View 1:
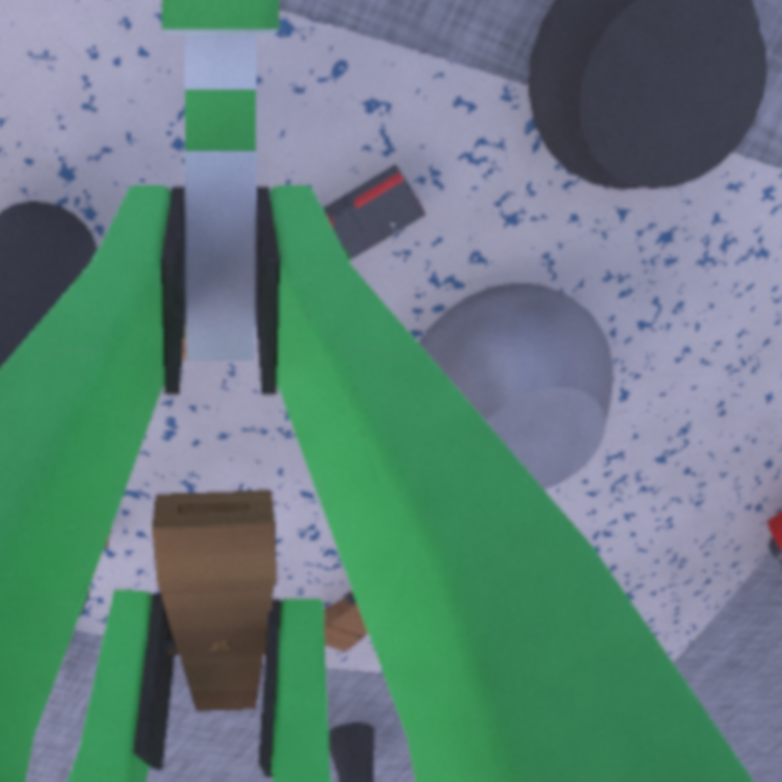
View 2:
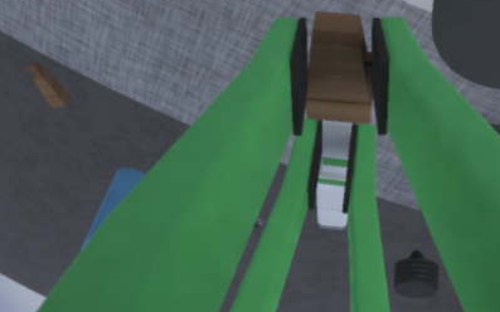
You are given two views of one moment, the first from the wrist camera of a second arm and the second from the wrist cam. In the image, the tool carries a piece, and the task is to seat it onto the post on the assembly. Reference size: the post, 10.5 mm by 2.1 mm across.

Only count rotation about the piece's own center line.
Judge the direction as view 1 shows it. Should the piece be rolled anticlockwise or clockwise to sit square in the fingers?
clockwise

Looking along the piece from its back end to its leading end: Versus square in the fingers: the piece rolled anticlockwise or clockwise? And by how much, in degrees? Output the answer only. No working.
clockwise, 7°
